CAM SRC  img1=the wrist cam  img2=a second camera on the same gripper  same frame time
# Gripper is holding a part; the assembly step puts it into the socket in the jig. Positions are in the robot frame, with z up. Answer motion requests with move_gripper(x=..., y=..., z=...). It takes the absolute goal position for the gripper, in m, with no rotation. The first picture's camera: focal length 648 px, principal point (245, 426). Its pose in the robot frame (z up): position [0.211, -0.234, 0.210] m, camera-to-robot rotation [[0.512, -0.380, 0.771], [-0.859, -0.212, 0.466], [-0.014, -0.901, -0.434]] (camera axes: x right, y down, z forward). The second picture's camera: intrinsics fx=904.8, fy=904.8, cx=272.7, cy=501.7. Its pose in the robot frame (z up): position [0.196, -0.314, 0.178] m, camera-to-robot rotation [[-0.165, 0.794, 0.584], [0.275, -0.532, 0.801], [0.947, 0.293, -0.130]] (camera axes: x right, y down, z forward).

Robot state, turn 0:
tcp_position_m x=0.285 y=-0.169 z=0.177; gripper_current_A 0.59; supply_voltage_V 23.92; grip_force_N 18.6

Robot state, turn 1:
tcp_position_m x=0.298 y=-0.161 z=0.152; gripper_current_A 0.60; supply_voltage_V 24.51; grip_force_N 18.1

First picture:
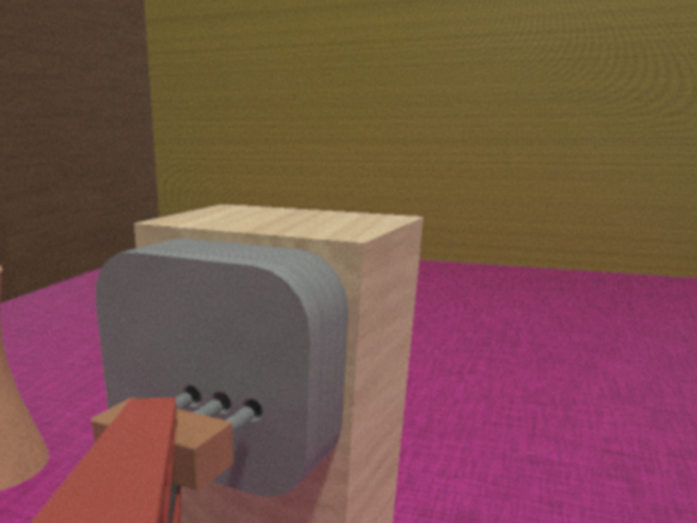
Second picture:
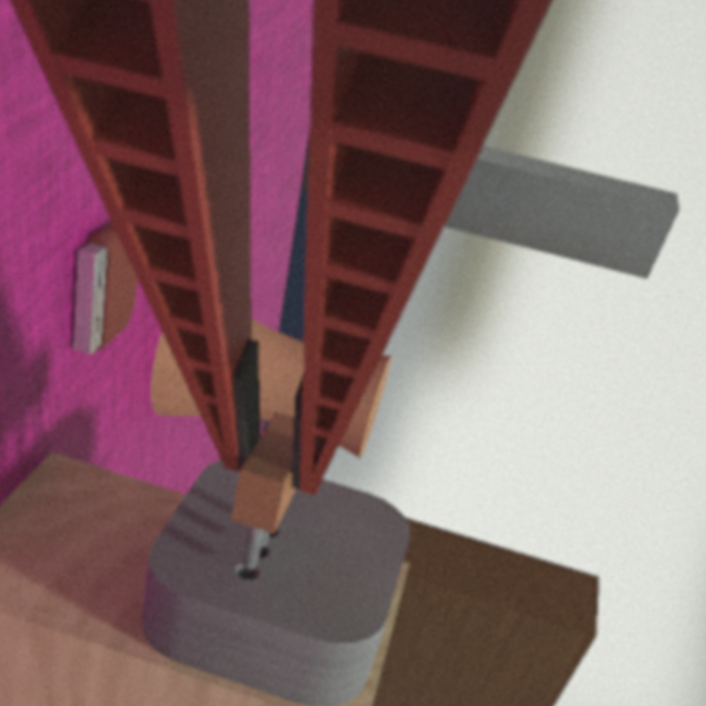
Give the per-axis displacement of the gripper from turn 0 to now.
x=0.013 y=0.008 z=-0.025
